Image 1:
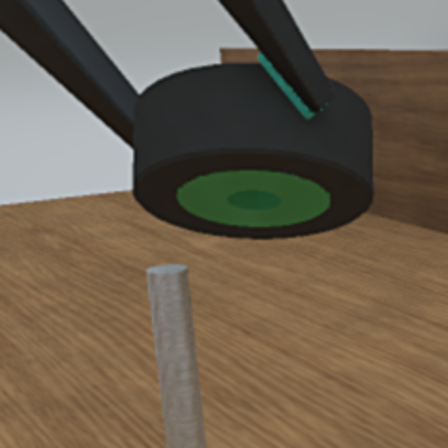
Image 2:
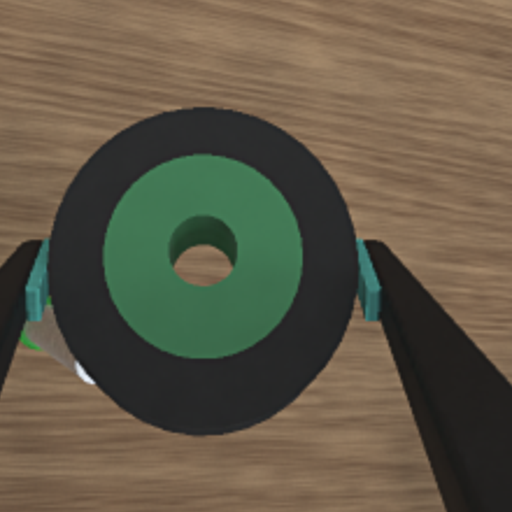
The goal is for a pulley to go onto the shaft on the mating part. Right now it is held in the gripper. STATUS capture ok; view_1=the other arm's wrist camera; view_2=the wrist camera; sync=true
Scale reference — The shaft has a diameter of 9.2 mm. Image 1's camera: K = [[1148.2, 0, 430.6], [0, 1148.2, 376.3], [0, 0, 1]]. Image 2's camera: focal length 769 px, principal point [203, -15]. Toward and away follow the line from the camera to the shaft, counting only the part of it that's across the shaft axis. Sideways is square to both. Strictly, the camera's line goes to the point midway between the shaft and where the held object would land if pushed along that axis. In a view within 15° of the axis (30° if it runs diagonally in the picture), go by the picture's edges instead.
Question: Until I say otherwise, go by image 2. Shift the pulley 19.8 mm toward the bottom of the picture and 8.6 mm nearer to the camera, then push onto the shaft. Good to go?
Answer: Not yet. Tilt the pulley's rear end 9° toward the bottom of the picture and 29° further from the camera, pivoting on its leading end. Then make that move, and guide it straight on.
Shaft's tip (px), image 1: [166, 268]
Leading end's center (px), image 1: [254, 200]
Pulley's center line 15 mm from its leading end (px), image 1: [254, 136]
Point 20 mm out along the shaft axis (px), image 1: [156, 179]
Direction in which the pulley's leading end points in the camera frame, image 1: [0.03, 0.97, -0.22]
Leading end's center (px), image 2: [203, 276]
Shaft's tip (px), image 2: [98, 357]
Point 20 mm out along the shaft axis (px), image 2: [133, 379]
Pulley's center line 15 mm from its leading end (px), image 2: [203, 255]
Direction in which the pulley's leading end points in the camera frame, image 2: [0.00, 0.55, 0.83]
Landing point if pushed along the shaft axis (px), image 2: [172, 270]
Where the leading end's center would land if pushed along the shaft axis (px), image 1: [260, 267]

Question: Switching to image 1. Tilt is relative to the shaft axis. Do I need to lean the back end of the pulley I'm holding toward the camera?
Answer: Yes.
